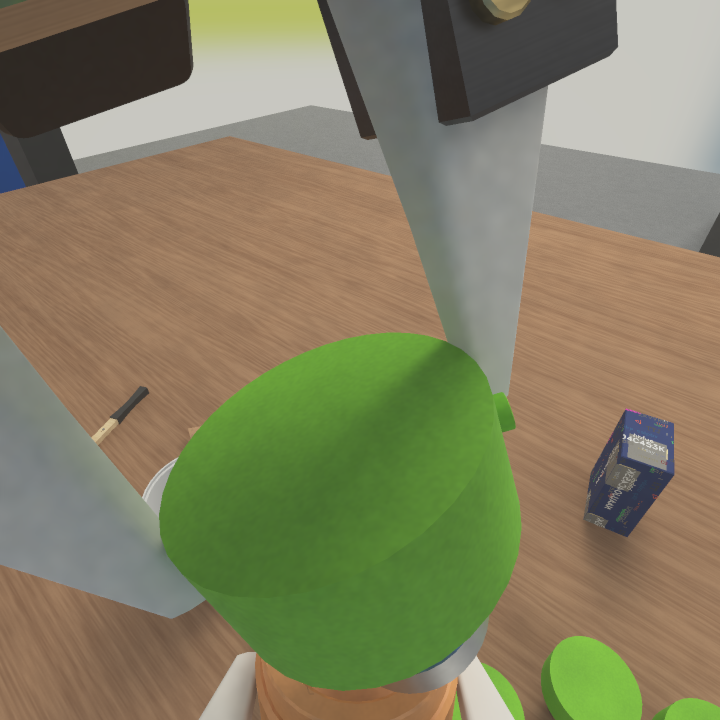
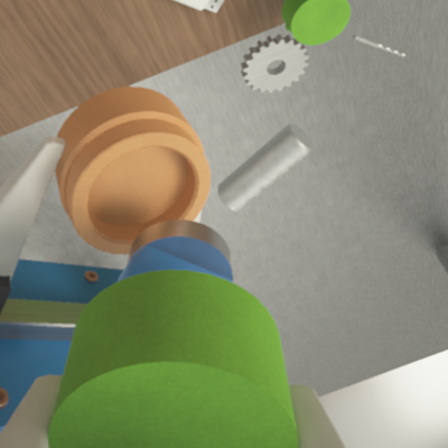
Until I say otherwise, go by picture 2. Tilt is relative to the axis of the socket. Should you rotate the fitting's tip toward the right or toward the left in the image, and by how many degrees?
Toward the left, 20°
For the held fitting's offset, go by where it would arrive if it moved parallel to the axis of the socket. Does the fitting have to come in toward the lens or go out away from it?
in
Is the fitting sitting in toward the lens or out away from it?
out
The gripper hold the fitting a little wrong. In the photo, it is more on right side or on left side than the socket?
Right side
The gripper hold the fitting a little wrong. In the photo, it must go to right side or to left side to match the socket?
Left side
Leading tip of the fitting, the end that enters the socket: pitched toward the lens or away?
Away
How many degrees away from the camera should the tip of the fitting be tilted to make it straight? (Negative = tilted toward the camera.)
-9°
